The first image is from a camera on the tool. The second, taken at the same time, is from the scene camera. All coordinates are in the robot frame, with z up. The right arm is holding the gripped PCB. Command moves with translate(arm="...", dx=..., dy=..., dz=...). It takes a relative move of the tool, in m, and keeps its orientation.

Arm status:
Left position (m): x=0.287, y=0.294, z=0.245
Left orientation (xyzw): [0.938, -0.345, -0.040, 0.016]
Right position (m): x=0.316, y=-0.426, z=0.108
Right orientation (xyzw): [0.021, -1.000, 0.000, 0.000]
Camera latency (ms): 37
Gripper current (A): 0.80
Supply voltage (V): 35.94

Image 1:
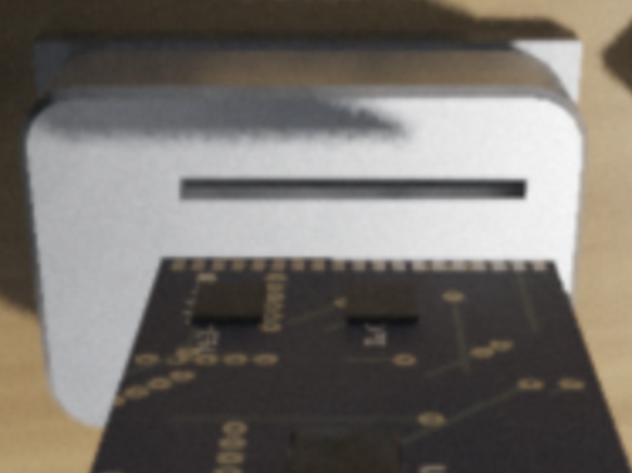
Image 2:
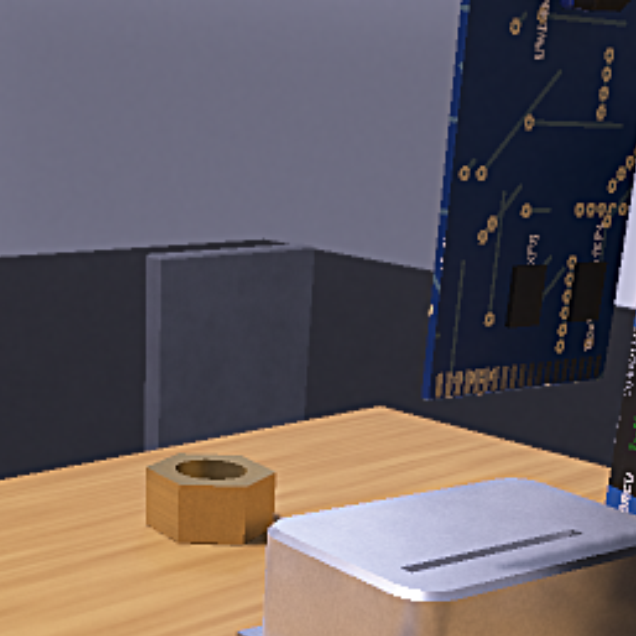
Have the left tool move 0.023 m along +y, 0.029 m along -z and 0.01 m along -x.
translate(arm="left", dx=-0.010, dy=0.023, dz=-0.029)
